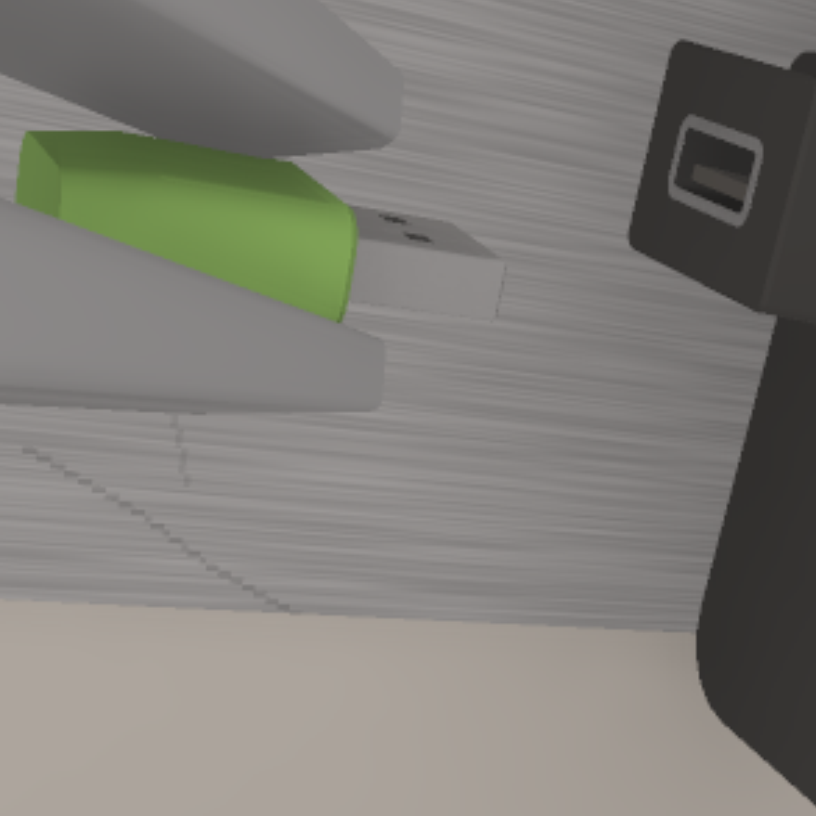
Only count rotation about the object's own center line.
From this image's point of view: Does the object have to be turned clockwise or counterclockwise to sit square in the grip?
Counterclockwise

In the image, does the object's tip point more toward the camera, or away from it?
Away

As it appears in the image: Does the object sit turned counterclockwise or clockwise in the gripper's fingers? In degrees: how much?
24.5° clockwise

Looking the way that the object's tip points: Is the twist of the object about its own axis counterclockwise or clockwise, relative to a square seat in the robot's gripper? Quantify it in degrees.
24.5° clockwise

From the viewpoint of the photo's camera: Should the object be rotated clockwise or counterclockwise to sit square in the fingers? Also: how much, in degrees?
24.5° counterclockwise
